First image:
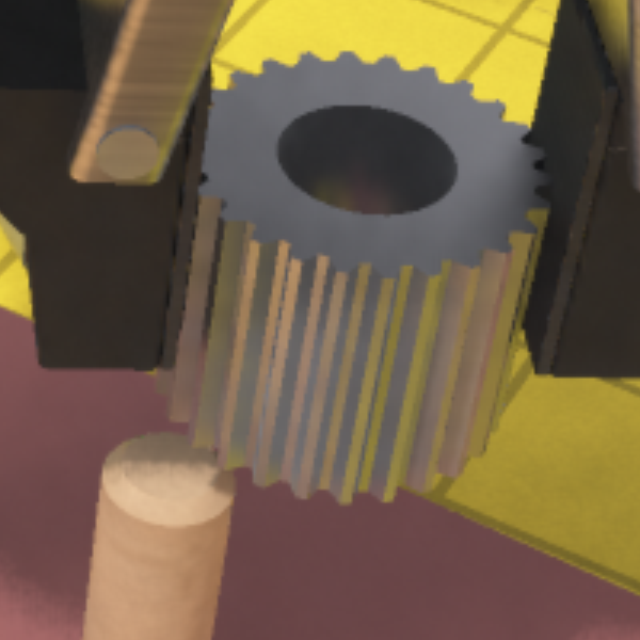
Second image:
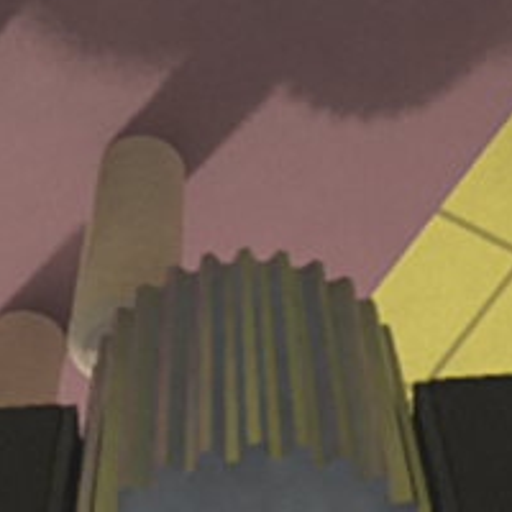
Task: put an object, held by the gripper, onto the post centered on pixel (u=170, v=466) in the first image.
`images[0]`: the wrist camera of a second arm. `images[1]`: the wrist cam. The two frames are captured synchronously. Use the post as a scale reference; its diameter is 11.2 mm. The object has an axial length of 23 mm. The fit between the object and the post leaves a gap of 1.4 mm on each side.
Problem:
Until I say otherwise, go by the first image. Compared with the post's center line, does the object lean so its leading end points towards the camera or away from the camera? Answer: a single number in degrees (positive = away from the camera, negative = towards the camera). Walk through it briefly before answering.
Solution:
If it were straight, the object would be seen about 49° from end-on
It's seen about 49° from end-on
Its rear end leans 49 - 49 = 0°
So: 0
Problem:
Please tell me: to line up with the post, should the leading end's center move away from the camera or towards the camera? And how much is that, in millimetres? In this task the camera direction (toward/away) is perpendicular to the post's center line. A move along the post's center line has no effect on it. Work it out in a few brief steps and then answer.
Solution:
The first image: leading end at [326, 381], post at [170, 466]
The second image: leading end at [246, 377], post at [122, 352]
Let g be the gap along the axis, d the offset away from the first image's camera, and s the offset to the right in the first image
s ≈ 11.6 mm
In the first image it looks 8.7 mm out along the axis: 0.73 g + 0.68 d - 0.02 s = 8.7
In the second image it looks 1.5 mm out along the axis: 0.64 g - 0.76 d + 0.04 s = 1.5
Solving: g = 7.6 mm, d = 5.0 mm
So: 5.0 mm towards
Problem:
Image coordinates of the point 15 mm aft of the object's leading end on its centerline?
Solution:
[352, 240]
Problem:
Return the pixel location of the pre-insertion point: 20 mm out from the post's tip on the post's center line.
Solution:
[196, 281]
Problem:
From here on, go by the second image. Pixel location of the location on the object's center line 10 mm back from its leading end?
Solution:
[250, 460]
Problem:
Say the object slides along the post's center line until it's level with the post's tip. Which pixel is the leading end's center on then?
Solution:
[244, 324]
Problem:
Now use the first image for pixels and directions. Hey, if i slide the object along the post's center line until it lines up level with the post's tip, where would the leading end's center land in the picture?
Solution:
[314, 448]
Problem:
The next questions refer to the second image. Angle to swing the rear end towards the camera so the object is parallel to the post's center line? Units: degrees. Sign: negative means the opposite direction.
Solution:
0
